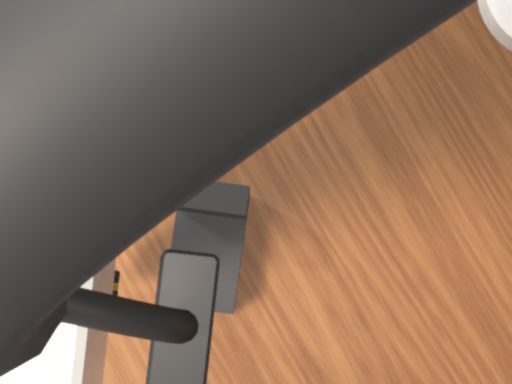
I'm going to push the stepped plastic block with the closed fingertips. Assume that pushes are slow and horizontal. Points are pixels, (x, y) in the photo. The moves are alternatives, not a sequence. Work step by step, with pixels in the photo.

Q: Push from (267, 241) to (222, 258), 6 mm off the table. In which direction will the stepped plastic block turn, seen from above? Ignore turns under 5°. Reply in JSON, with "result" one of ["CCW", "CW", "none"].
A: Center of mass: (208, 233)
Looking along the push, its line passes 18 mm left of the center of mass.
Pushing on the left turns it clockwise.
Answer: {"result": "CW"}

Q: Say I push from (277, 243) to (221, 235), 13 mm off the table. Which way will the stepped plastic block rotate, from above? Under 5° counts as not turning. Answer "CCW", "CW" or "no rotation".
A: Center of mass: (208, 233)
The line of the push goes through the center of mass.
That leaves almost no lever to turn it.
Answer: no rotation

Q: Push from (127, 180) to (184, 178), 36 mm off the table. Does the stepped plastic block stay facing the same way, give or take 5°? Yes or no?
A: Center of mass: (208, 233)
Looking along the push, its line passes 31 mm left of the center of mass.
Pushing on the left turns it clockwise.
Answer: No

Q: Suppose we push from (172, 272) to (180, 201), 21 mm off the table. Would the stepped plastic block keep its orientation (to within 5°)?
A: Center of mass: (208, 233)
Looking along the push, its line passes 19 mm left of the center of mass.
Pushing on the left turns it clockwise.
Answer: No.

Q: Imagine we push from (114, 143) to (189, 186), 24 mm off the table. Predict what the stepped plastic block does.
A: Center of mass: (208, 233)
Looking along the push, its line passes 18 mm left of the center of mass.
Pushing on the left turns it clockwise.
Answer: It slides, and turns clockwise by about 15° (seen from above).

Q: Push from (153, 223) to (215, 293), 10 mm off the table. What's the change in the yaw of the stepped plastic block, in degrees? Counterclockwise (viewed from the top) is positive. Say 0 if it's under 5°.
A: Center of mass: (208, 233)
Looking along the push, its line passes 22 mm right of the center of mass.
Pushing on the right turns it counterclockwise.
Answer: 39
